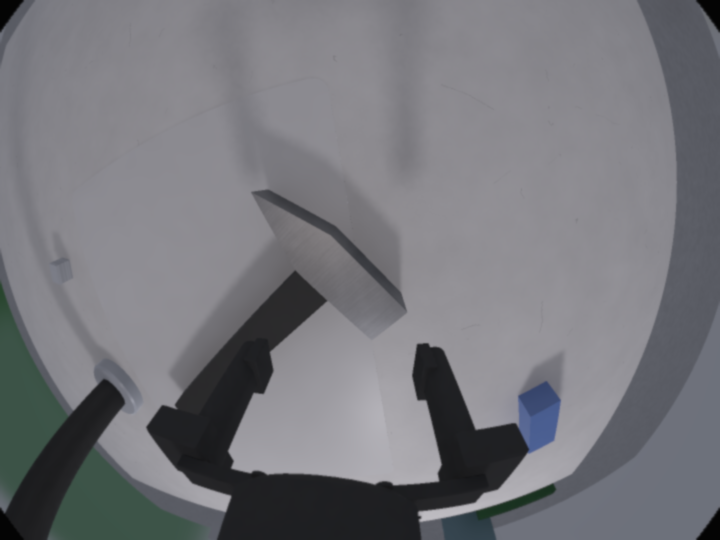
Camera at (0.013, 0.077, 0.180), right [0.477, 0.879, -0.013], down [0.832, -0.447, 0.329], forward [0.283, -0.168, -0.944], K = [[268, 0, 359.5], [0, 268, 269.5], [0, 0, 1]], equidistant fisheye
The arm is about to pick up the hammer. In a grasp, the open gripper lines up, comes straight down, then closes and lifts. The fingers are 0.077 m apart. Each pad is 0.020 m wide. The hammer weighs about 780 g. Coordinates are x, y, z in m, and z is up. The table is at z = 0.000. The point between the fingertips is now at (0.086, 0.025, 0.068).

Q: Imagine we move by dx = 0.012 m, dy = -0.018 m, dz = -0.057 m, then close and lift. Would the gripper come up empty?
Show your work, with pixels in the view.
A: Open fingertips: (284, 330) and (385, 333)
Their height above the table: 0.011 m
Way in: a finger hits the hammer at (280, 343).
Answer: Yes
